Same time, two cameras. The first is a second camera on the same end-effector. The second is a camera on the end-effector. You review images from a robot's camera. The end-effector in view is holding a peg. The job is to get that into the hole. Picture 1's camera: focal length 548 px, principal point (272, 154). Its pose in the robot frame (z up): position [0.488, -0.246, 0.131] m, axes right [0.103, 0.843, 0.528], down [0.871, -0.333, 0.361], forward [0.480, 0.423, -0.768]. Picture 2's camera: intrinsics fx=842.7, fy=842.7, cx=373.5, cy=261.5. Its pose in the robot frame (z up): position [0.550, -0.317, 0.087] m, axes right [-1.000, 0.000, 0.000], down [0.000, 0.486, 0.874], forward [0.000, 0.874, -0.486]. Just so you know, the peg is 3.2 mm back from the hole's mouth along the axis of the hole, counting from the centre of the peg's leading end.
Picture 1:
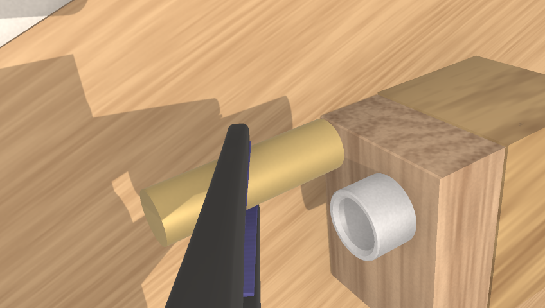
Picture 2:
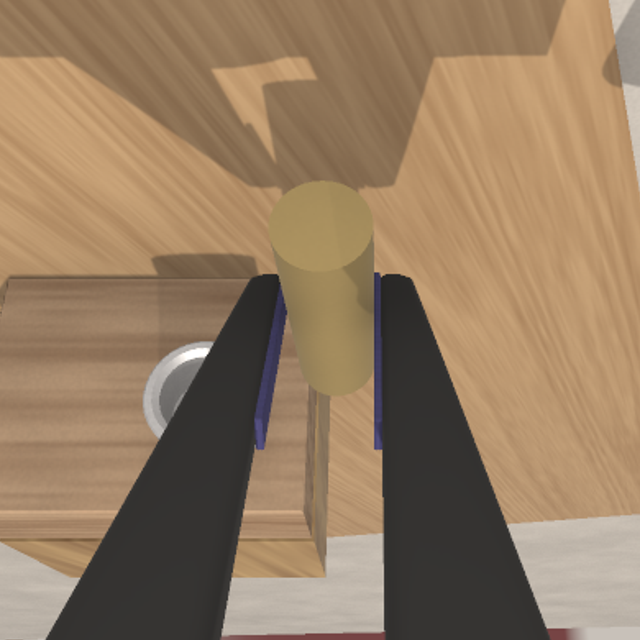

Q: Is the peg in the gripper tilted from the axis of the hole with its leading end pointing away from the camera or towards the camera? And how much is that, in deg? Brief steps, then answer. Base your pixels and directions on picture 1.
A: If it were straight, the peg would be seen about 59° from end-on
It's seen about 58° from end-on
Its back end leans 59 - 58 = 1° towards the camera, so its leading end points away from the camera
Answer: away, 1°

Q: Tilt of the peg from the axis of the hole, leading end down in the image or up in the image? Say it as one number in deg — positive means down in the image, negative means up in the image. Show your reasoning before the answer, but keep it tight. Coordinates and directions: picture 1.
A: Leading end at (326, 143)
30 mm back along its center line: (228, 186)
If it were straight, that would be at (226, 184)
The difference has a component of 2.4 px down in the image
At about 4.15 px/mm, that's 2.4 / 4.15 = 0.6 mm
Its back end leans asin(0.6 / 30) = 1° that way, so its leading end points up in the image
Answer: -1

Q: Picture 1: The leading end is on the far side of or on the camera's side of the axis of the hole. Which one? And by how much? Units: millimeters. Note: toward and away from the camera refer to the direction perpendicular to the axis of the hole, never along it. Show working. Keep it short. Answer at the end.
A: Picture 1: leading end at (326, 143), hole at (352, 226)
Picture 2: leading end at (337, 359), hole at (200, 393)
Let g be the gap along the axis, d the offset away from picture 1's camera, and s the offset downward in picture 1
s ≈ -23.1 mm
In picture 1 it looks -3.9 mm out along the axis: 0.87 g + 0.49 d + 0.04 s = -3.9
In picture 2 it looks -6.3 mm out along the axis: 0.39 g + 0.91 d - 0.13 s = -6.3
Solving: g = 3.1 mm, d = -11.5 mm
Answer: camera's side, 11.5 mm

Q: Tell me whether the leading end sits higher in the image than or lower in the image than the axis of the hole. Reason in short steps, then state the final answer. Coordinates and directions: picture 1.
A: Leading end at (326, 143), hole at (352, 226)
Gap along the axis ≈ 3.2 mm
Pushed straight in, it lands at (336, 139)
Its miss has a component of 85.1 px up in the image
Scale that way ≈ 3.68 px/mm
Offset = 85.1 / 3.68 = 23.1 mm
Answer: higher

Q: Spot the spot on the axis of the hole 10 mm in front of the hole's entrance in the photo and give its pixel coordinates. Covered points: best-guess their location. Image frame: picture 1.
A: (324, 240)

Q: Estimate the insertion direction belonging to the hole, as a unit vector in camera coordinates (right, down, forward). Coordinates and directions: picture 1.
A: [0.84, -0.33, 0.42]

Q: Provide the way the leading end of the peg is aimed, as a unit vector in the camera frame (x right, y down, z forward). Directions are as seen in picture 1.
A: [0.83, -0.35, 0.44]

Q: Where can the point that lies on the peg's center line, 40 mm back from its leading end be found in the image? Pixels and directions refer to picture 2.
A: (325, 258)

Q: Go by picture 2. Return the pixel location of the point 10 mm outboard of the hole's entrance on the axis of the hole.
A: (190, 373)

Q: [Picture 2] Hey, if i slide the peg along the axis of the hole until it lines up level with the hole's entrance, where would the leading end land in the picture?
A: (338, 366)
